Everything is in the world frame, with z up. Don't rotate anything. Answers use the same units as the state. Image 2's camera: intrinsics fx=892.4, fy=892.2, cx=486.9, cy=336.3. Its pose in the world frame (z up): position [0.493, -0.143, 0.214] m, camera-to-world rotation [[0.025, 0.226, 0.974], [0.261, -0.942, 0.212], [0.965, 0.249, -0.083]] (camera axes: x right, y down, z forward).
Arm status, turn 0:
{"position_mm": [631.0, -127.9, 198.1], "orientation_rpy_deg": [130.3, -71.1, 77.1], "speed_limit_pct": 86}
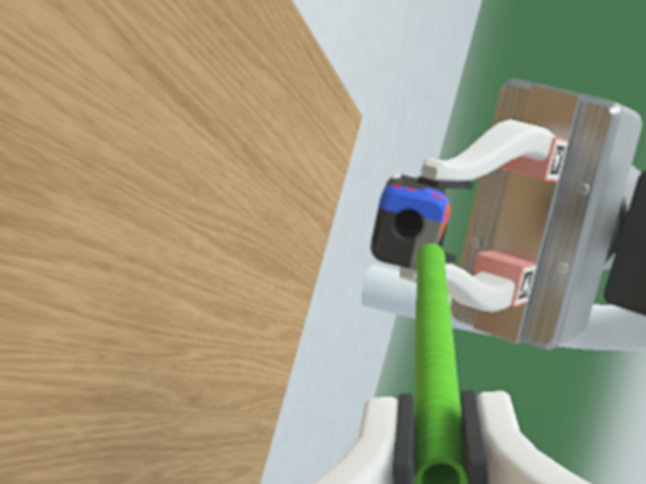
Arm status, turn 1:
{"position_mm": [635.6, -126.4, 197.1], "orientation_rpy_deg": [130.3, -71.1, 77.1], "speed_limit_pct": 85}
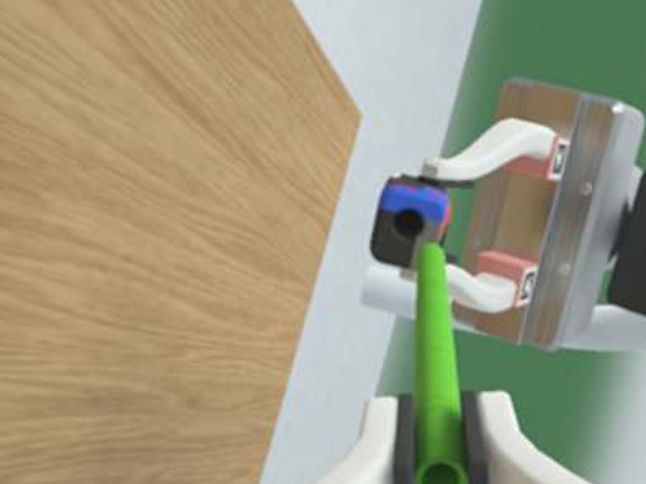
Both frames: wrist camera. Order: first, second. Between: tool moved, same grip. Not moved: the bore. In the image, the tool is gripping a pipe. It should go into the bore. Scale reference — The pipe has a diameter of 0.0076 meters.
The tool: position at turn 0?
[631.0, -127.9, 198.1]
